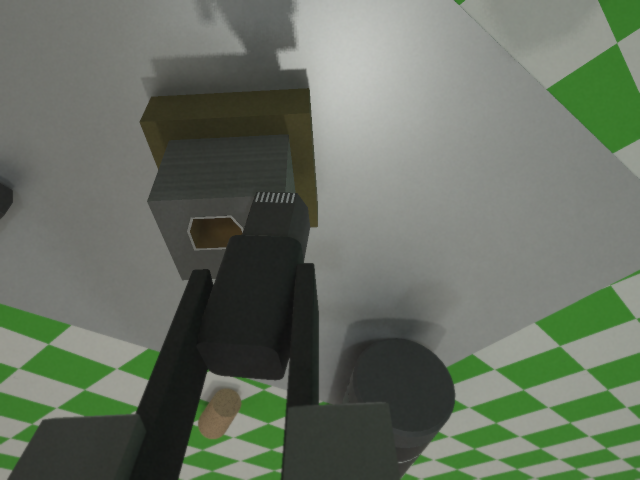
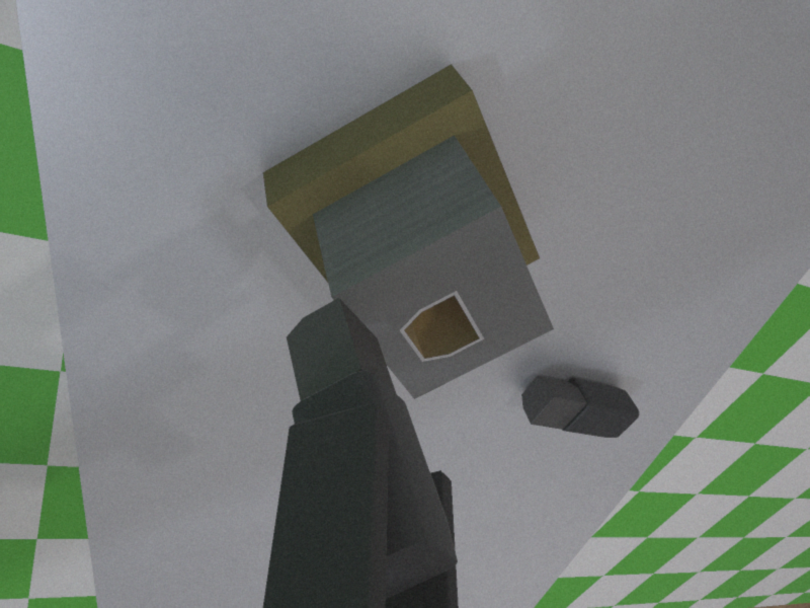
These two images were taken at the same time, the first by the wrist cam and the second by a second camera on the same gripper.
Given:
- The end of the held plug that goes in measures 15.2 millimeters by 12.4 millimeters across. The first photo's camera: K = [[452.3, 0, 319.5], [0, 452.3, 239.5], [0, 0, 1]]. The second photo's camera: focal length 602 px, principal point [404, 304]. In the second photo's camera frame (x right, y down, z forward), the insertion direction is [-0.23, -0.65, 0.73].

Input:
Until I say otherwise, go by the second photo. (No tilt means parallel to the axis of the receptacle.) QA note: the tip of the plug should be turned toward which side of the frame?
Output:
Right

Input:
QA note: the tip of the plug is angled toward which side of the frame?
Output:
Left

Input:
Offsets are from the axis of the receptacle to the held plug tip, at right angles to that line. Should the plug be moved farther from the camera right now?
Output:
Yes

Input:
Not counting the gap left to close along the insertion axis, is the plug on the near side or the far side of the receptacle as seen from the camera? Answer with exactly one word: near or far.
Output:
near

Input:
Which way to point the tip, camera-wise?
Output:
Away from the camera.
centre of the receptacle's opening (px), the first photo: [216, 233]
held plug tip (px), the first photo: [280, 209]
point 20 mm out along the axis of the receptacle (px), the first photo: [206, 286]
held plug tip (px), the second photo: [330, 333]
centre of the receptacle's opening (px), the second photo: [440, 331]
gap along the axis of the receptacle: 8.2 mm
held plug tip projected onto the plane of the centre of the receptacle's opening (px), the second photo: [324, 305]
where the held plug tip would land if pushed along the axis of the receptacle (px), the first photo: [281, 189]
